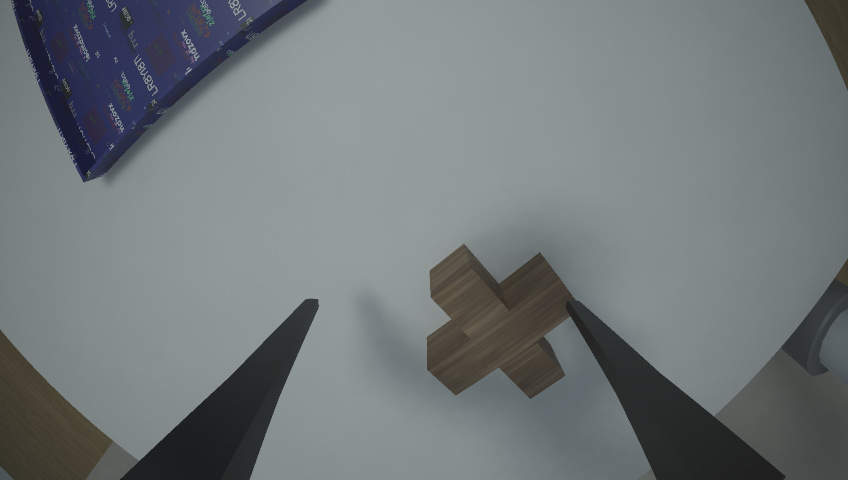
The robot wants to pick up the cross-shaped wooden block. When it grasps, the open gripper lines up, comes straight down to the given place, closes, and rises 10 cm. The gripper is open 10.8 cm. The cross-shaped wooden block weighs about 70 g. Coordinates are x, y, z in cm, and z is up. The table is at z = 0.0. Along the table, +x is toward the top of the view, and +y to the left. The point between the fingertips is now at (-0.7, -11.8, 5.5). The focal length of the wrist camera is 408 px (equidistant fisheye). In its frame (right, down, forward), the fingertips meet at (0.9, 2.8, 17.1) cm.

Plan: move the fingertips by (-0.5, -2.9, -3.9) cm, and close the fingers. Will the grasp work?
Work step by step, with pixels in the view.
Open fingertips: (392, 277) and (591, 277)
Their height above the table: 1.6 cm
Way in: clear.
The fingers overlap it by 1.7 cm from their tips.
They meet a corner or a slope.
That's too steep for friction to hold.
Answer: No

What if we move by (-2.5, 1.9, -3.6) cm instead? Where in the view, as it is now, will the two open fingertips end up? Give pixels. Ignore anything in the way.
(305, 311) and (506, 315)

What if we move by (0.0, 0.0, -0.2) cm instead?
(319, 300) and (565, 302)
